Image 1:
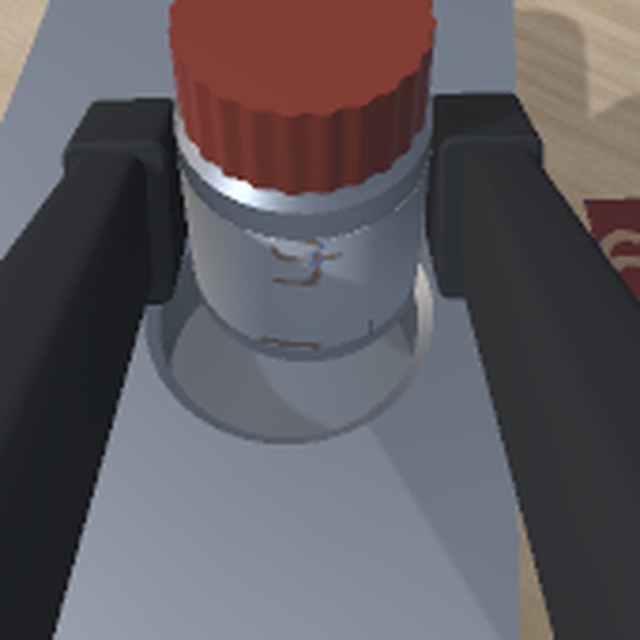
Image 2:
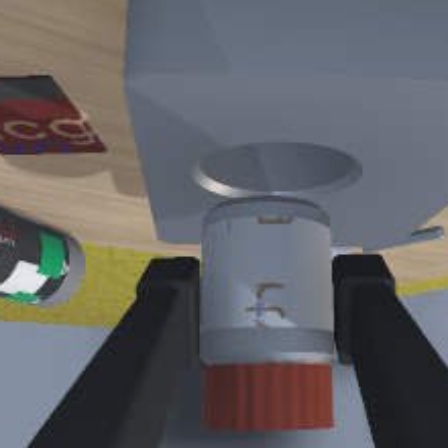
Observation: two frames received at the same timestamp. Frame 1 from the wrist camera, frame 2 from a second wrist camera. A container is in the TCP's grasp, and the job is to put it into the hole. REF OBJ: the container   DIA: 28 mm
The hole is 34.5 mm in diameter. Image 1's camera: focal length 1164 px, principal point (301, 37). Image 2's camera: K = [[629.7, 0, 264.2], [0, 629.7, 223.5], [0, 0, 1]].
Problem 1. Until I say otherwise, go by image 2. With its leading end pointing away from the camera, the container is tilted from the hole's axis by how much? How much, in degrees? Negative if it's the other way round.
0.0
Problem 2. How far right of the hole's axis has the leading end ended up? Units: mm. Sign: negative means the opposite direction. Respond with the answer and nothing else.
-2.5
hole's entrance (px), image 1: (288, 306)
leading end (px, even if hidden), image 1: (306, 270)
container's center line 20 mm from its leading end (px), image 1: (304, 172)
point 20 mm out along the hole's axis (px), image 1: (284, 217)
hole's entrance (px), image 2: (277, 175)
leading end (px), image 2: (266, 212)
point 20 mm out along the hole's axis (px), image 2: (278, 262)
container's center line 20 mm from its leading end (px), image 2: (266, 302)
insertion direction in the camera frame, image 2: [-0.01, -0.96, 0.27]
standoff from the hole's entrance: 8.7 mm
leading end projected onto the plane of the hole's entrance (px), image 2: (265, 175)
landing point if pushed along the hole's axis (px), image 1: (307, 306)
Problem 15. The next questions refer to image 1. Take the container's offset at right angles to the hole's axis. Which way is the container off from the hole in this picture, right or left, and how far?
Right, 2.5 mm
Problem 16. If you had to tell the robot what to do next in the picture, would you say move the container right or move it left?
I'd say move it left.
